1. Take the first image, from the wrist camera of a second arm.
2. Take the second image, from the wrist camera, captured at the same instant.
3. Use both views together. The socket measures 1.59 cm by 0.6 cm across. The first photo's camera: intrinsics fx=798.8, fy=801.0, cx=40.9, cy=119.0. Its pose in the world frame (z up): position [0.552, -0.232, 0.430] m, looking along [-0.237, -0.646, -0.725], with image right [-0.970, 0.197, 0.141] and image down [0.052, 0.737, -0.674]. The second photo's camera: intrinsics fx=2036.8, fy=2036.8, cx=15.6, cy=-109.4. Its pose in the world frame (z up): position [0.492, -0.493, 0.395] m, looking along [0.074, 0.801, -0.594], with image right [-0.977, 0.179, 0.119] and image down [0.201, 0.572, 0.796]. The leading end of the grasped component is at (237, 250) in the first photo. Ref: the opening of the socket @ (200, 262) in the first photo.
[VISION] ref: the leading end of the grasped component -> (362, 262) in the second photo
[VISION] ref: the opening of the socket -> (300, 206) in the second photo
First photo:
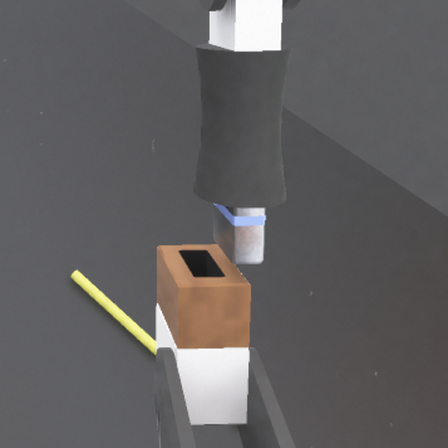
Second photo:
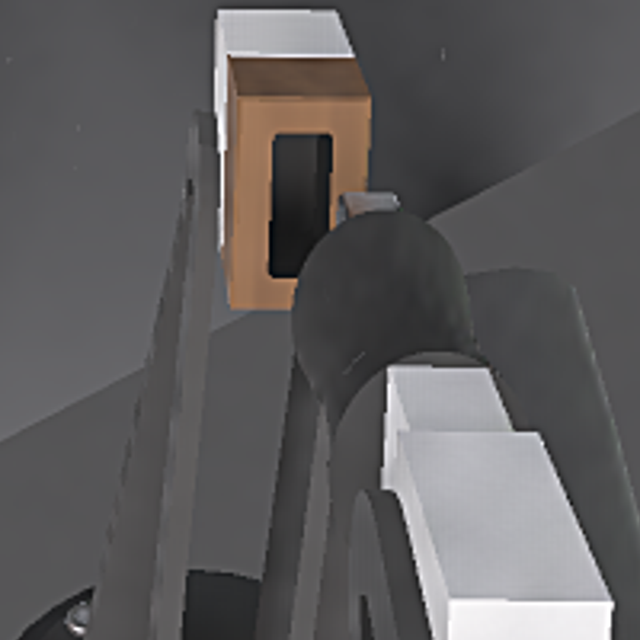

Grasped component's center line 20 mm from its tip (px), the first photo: (239, 146)
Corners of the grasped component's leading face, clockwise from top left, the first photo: (213, 239), (240, 238), (263, 263), (232, 264)
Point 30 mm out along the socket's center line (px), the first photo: (203, 110)
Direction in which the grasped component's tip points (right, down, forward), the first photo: [0.01, 0.99, 0.16]
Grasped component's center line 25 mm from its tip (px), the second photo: (403, 389)
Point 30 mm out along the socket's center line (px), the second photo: (340, 350)
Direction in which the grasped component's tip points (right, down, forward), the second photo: [0.02, -0.26, 0.96]
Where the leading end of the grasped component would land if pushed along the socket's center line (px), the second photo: (356, 246)
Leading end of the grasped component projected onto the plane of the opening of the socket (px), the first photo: (236, 269)
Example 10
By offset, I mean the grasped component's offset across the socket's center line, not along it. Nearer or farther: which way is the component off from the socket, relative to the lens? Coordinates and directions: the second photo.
Farther
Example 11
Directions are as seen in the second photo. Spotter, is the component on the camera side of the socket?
No
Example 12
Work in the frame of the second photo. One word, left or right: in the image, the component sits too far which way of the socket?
right
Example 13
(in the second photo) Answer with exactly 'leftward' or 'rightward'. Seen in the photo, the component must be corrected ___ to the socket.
leftward
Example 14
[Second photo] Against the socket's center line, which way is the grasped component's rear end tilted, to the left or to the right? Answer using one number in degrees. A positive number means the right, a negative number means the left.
0
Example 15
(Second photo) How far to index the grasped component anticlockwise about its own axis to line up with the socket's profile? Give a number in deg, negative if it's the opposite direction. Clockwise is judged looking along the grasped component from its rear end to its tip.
0
